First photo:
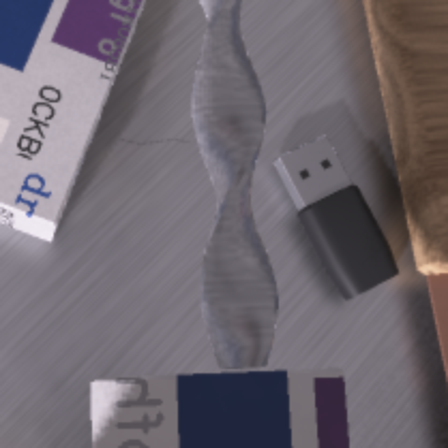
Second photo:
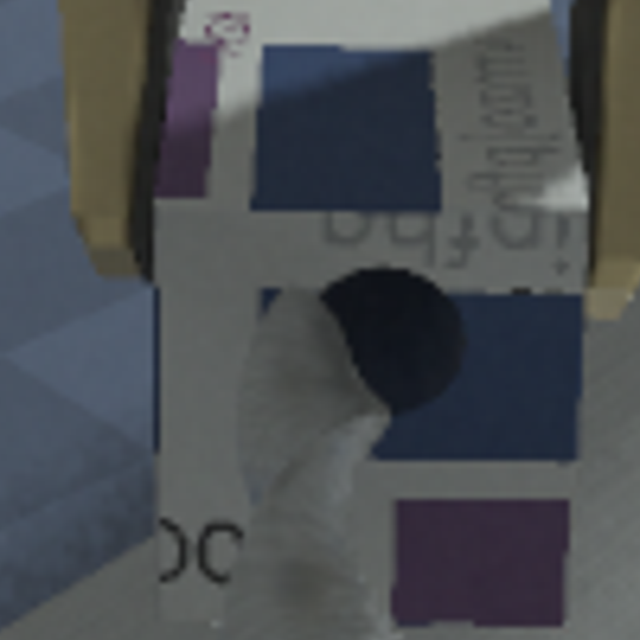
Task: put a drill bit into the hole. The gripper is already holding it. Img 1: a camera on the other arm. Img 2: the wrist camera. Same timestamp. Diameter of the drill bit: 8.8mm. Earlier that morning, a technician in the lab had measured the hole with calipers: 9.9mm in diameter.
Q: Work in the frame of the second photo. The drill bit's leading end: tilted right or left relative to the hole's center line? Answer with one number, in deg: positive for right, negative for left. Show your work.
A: Leading end at [313, 348]
20 mm back along its center line: [311, 523]
If it were straight, that would be at [310, 523]
The difference has a component of 1.3 px right
At about 18.96 px/mm, that's 1.3 / 18.96 = 0.1 mm
Its back end leans asin(0.1 / 20) = 0° that way
So: 0

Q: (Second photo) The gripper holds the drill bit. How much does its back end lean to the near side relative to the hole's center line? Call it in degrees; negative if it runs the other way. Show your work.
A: Leading end at [313, 348]
20 mm back along its center line: [311, 523]
If it were straight, that would be at [310, 523]
The difference has a component of 0.5 px to the near side
At about 16.6 px/mm, that's 0.5 / 16.6 = 0.0 mm
Its back end leans asin(0.0 / 20) = 0° that way
So: 0
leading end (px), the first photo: [242, 367]
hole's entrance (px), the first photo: [206, 374]
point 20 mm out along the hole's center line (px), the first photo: [199, 196]
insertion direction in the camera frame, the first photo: [0.04, 0.96, -0.27]
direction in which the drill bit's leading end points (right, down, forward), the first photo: [0.04, 0.96, -0.27]
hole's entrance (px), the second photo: [382, 341]
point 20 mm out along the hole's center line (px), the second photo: [387, 515]
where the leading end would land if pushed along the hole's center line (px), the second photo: [314, 344]
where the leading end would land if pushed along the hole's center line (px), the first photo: [243, 373]
